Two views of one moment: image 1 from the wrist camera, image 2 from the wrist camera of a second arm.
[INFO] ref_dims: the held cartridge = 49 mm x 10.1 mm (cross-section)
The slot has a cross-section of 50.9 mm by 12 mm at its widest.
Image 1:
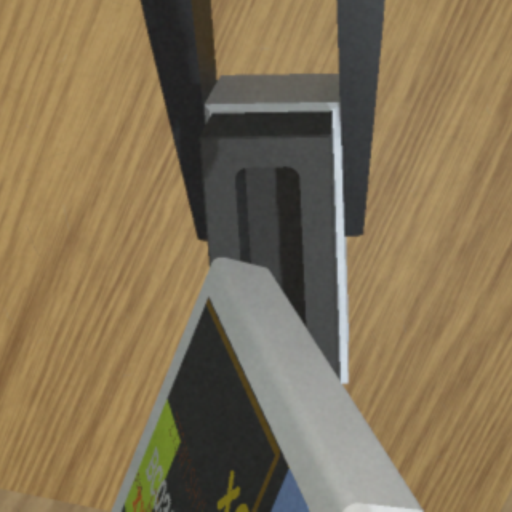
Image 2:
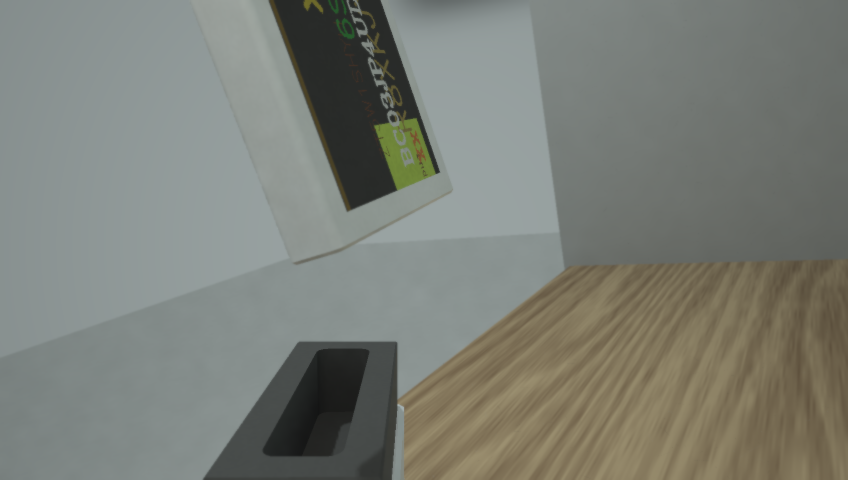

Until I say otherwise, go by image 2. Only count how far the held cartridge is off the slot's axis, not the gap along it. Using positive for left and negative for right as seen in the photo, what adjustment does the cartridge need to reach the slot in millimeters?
+12 mm
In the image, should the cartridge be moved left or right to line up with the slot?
Left
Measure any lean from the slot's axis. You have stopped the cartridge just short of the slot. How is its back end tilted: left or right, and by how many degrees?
Left, 19°
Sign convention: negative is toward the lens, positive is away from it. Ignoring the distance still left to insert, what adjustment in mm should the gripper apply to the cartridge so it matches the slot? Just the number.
-2
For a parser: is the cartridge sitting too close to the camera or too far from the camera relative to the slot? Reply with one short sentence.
It is too far from the camera.
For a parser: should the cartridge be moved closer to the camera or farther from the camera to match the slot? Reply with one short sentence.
It should be moved closer to the camera.
